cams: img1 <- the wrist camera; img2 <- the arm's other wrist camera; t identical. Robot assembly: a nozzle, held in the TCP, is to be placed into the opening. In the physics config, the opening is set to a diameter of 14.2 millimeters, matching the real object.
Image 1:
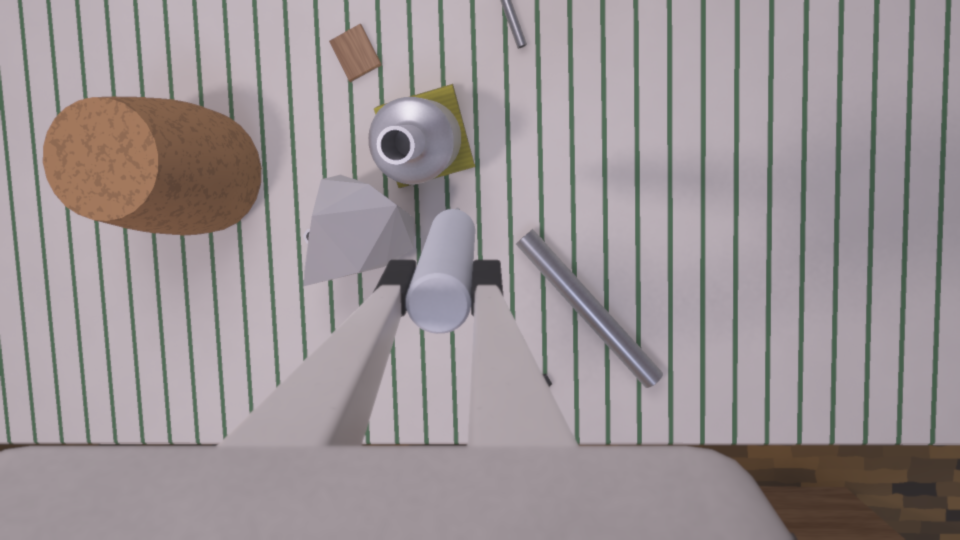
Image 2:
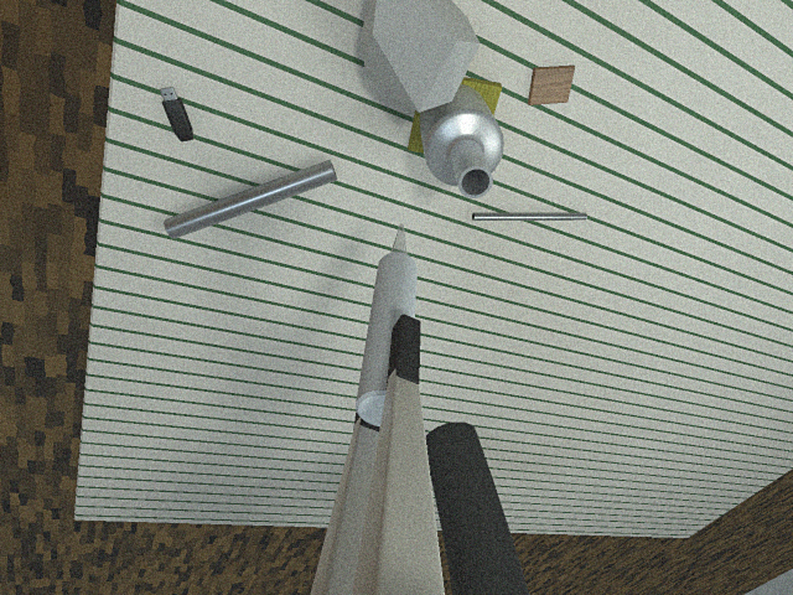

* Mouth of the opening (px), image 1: (395, 145)
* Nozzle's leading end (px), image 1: (457, 209)
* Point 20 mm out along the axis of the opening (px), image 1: (387, 147)
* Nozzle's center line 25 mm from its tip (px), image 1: (454, 222)
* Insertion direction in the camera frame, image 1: [0.04, -0.24, 0.97]
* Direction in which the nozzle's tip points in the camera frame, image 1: [0.00, -0.31, 0.95]
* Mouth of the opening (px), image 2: (475, 182)
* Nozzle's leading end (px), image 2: (401, 225)
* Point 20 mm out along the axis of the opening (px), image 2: (481, 200)
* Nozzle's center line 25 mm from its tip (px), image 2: (398, 252)
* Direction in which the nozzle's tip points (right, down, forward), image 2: [0.06, -0.61, 0.79]
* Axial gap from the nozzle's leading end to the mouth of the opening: 17.3 mm
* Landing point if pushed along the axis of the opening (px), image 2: (400, 209)
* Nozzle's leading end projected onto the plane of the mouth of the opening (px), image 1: (460, 203)
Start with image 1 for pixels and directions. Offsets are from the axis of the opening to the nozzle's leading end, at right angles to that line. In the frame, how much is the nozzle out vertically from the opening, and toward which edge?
27.4 mm, toward the bottom edge
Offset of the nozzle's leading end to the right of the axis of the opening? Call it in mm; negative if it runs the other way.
30.0
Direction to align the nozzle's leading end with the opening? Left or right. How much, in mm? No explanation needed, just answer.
Left, 30.0 mm
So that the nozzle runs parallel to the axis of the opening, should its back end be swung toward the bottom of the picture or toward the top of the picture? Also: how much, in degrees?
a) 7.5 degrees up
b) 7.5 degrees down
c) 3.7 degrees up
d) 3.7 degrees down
c
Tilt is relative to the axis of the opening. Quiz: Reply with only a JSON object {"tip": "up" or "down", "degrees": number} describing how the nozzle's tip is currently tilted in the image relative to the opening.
{"tip": "up", "degrees": 3.7}
